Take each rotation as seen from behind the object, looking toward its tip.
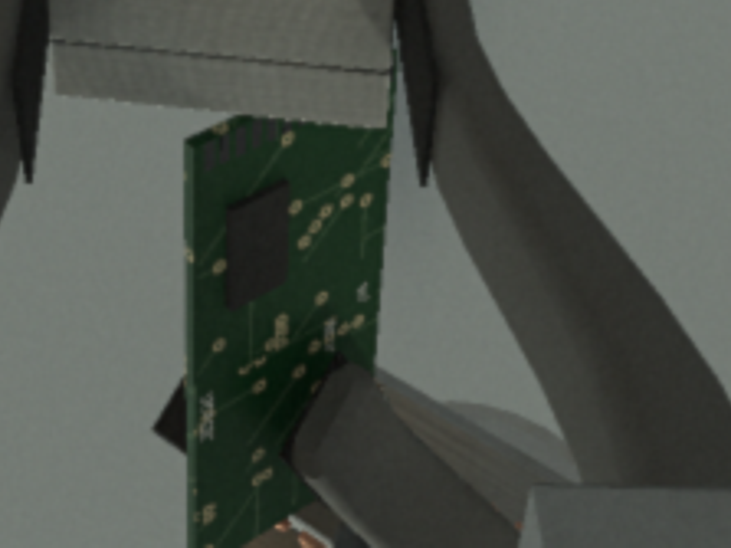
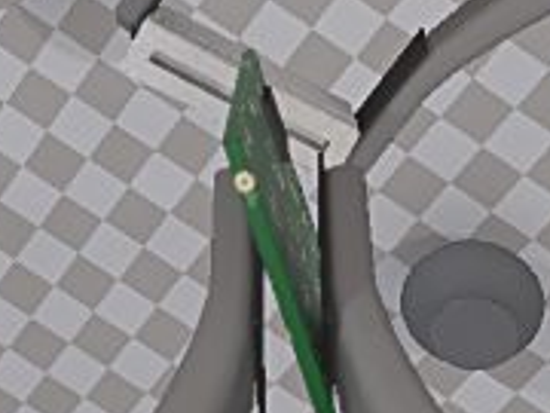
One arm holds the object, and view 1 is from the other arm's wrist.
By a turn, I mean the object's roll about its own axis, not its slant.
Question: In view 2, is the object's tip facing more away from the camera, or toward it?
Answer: Away

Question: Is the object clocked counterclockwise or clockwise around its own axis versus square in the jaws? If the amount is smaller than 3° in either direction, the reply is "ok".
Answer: Counterclockwise

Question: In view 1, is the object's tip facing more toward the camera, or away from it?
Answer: Toward

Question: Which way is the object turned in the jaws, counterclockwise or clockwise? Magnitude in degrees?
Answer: 17.0° counterclockwise
